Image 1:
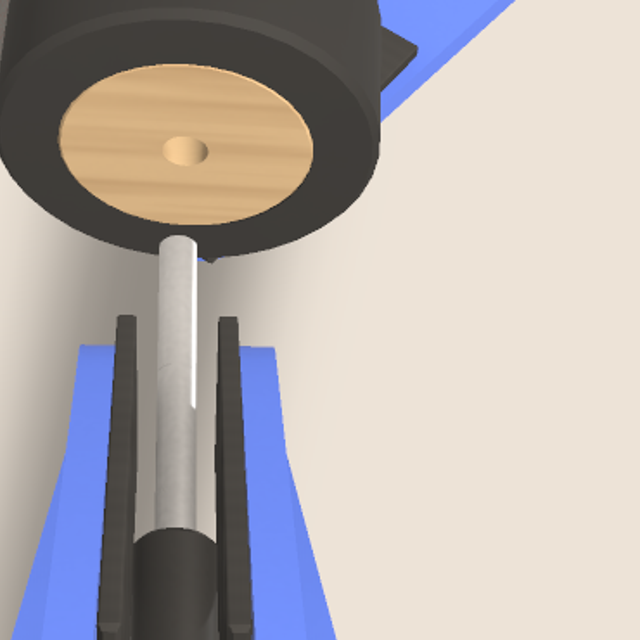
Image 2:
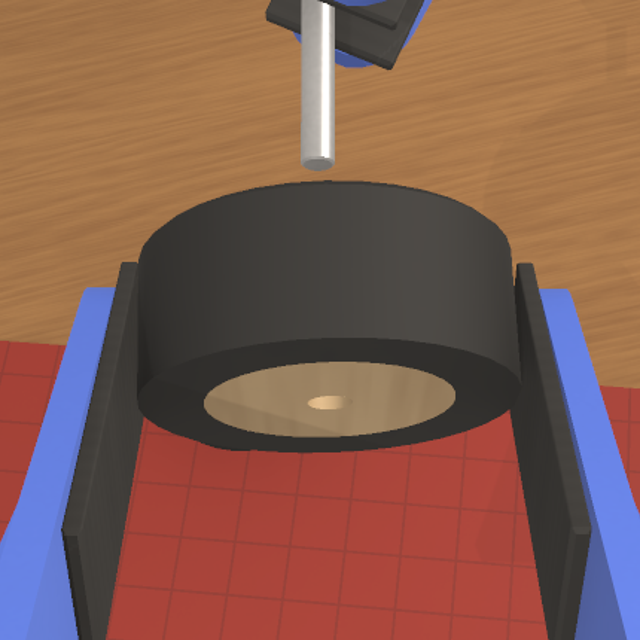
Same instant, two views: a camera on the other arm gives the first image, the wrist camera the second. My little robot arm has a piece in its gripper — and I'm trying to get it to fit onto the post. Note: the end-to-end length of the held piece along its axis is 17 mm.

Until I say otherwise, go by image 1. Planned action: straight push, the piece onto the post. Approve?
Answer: No. Tilt the piece's rear end 3 degrees left, pivoting on its leading end. Shift the piece 0.6 mm left and 0.9 mm away from the camera. Then push it straight on.
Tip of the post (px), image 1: [178, 245]
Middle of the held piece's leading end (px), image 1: [185, 151]
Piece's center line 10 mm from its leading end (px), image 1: [190, 77]
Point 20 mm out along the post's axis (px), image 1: [179, 96]
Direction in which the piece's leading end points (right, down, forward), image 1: [-0.06, 0.89, -0.46]
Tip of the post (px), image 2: [317, 165]
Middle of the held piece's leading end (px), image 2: [325, 260]
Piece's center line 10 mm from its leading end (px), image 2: [328, 345]
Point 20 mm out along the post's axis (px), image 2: [317, 334]
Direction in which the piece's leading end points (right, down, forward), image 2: [-0.04, -0.95, 0.30]
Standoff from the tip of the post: 11.6 mm
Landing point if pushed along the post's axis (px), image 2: [325, 162]
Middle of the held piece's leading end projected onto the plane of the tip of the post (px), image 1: [184, 239]
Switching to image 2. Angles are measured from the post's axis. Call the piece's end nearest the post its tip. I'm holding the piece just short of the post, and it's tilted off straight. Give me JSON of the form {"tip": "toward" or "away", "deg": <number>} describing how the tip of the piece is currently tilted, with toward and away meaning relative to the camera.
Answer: {"tip": "away", "deg": 3}
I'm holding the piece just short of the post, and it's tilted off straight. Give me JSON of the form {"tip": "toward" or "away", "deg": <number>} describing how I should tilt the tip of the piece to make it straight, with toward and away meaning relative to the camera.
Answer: {"tip": "toward", "deg": 3}
